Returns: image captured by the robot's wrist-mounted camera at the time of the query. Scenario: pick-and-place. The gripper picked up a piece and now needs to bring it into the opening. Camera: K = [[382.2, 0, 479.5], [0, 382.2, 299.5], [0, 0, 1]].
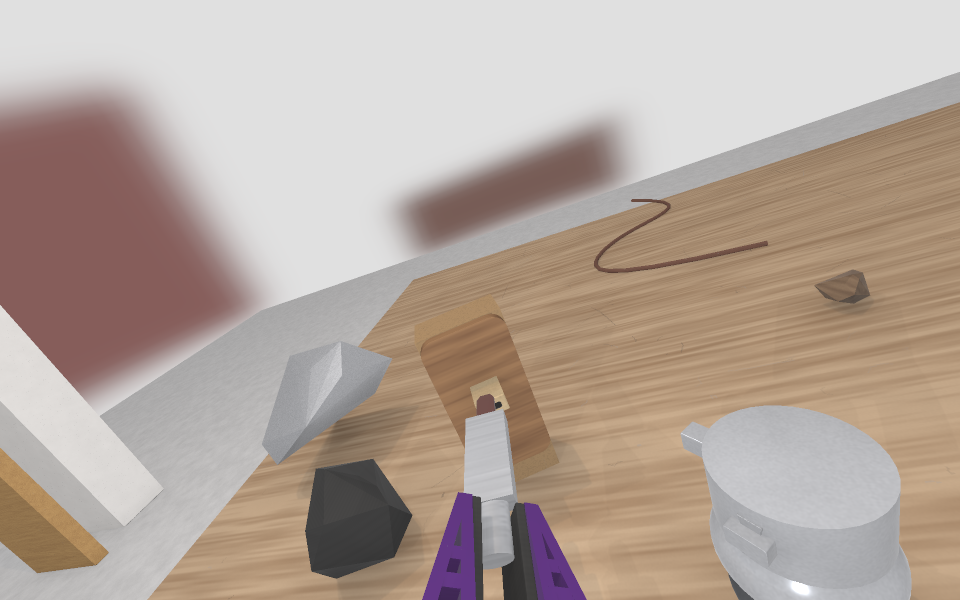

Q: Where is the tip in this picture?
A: (485, 396)
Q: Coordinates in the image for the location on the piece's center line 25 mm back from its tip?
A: (487, 445)
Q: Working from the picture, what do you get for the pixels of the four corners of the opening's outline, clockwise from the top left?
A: (483, 408), (500, 401), (502, 406), (485, 413)
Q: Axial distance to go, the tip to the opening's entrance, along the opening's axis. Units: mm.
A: 7.6 mm
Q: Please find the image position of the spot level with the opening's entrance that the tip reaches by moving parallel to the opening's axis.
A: (481, 385)
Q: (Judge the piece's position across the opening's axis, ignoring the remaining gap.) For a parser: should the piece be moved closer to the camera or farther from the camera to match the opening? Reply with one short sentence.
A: It should be moved farther from the camera.
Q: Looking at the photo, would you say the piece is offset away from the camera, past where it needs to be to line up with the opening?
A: No
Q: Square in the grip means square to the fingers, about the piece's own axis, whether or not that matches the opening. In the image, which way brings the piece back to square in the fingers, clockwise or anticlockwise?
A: clockwise
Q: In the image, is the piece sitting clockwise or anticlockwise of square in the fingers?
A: anticlockwise
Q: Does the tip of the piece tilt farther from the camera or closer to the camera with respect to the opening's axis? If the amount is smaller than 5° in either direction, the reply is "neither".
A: neither
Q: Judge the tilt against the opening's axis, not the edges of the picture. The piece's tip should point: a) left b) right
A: a
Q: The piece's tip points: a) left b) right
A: b
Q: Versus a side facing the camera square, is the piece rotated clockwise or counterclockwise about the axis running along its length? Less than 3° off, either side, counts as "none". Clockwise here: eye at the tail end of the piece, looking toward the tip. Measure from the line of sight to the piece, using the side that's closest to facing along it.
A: counterclockwise
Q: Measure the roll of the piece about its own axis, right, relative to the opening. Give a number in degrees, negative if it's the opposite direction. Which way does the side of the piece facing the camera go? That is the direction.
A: 3
